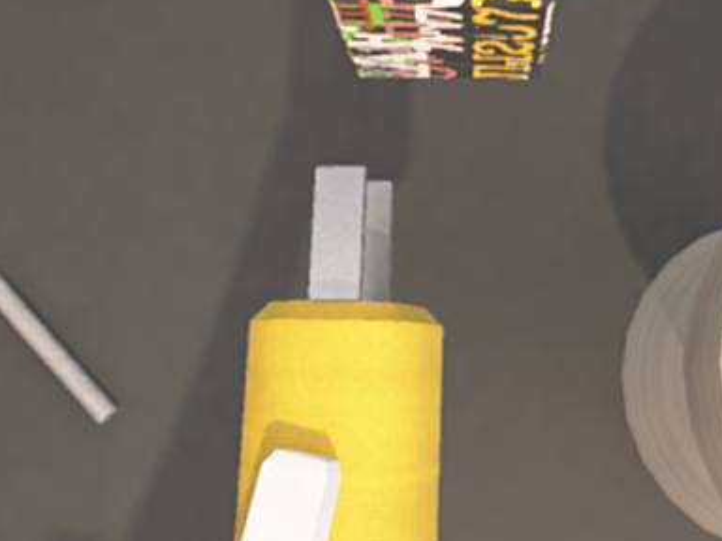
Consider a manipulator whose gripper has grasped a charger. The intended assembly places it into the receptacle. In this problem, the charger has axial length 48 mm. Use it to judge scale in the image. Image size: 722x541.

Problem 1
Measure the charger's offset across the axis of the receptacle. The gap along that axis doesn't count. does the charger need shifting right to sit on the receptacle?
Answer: yes

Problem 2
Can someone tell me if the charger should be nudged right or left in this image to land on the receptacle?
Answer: It should be nudged right.

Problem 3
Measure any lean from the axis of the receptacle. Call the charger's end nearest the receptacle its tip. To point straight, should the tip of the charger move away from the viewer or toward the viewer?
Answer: away

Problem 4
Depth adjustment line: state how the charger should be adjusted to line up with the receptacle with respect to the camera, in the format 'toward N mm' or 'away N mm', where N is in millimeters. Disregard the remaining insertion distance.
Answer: toward 17.5 mm

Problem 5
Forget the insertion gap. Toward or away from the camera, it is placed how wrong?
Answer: Too far away from the camera
